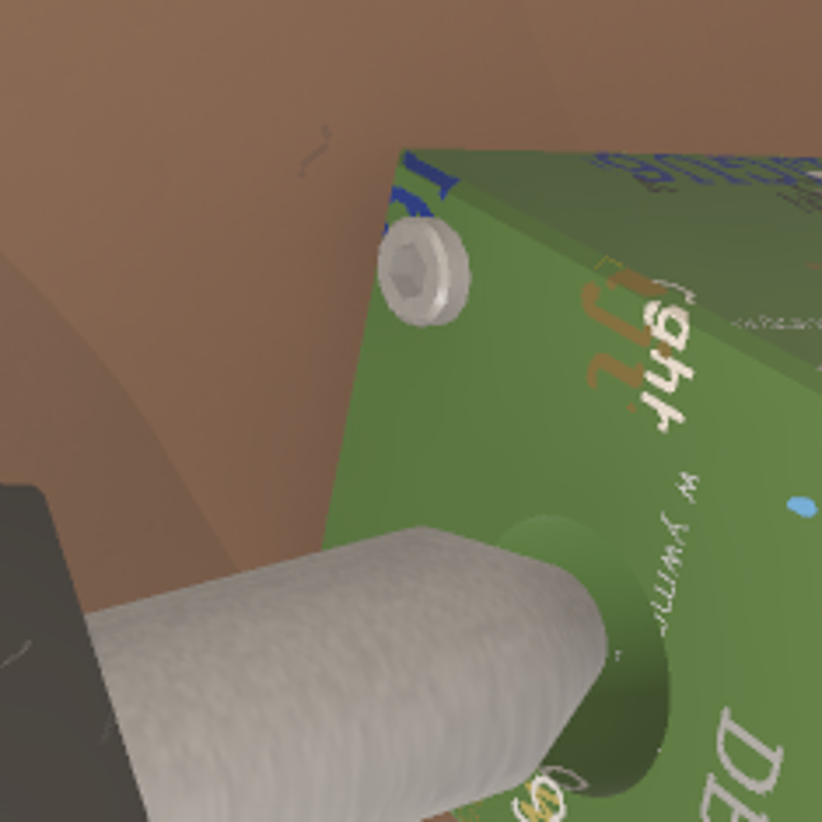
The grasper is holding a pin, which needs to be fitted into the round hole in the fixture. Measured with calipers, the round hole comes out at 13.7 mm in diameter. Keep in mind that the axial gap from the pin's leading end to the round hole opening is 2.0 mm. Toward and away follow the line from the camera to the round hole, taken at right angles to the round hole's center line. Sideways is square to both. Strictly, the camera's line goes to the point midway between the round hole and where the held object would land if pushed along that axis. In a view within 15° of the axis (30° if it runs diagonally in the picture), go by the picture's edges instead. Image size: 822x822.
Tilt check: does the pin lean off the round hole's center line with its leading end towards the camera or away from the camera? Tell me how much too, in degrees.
1° away
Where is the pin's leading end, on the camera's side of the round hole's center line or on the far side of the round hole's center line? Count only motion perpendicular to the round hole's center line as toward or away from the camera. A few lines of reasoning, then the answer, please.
Leading end at (560, 623), round hole at (567, 653)
Gap along the axis ≈ 2.0 mm
Pushed straight in, it lands at (590, 621)
Its miss has a component of 29.5 px towards the camera
Scale that way ≈ 13.6 px/mm
Offset = 29.5 / 13.6 = 2.2 mm
Answer: Camera's side
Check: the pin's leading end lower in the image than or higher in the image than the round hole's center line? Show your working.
Leading end at (560, 623), round hole at (567, 653)
Gap along the axis ≈ 2.0 mm
Pushed straight in, it lands at (590, 621)
Its miss has a component of 30.2 px up in the image
Scale that way ≈ 21.07 px/mm
Offset = 30.2 / 21.07 = 1.4 mm
Answer: Higher
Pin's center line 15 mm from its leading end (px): (337, 692)
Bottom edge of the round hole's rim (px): (599, 797)
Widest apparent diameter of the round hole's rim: 289 px
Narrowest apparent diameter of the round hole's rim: 181 px
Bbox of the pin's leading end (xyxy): [516, 564, 606, 684]
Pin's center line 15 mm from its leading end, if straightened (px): (323, 644)
